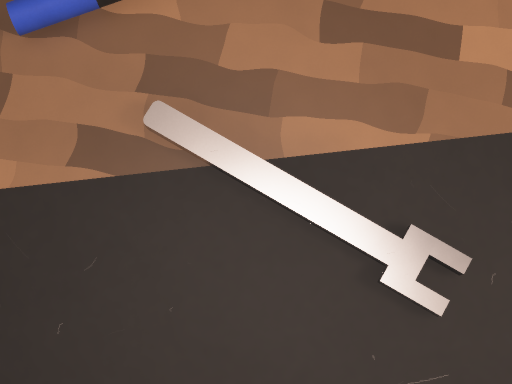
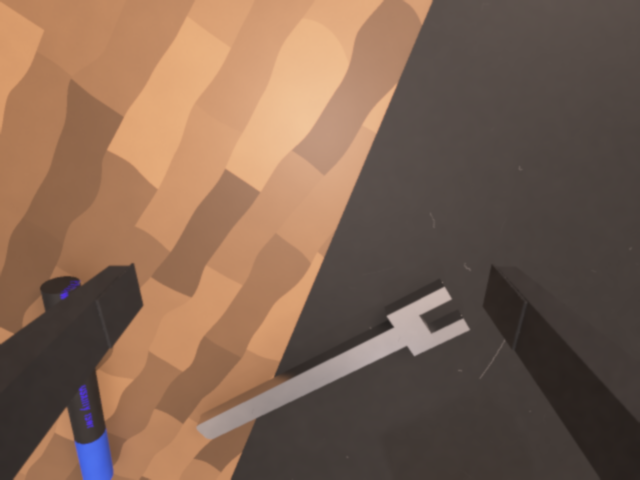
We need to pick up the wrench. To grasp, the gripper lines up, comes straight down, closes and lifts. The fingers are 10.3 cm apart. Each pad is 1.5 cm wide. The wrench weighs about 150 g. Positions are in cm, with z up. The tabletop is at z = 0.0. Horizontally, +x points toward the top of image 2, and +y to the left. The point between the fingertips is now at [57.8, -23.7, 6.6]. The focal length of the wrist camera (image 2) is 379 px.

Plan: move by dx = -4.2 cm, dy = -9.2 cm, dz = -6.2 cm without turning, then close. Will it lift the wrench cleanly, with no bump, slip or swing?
No.

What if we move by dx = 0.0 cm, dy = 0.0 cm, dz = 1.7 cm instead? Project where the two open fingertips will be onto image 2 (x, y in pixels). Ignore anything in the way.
[111, 318] and [512, 319]

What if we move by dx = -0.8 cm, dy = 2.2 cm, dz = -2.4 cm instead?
[111, 269] and [395, 270]
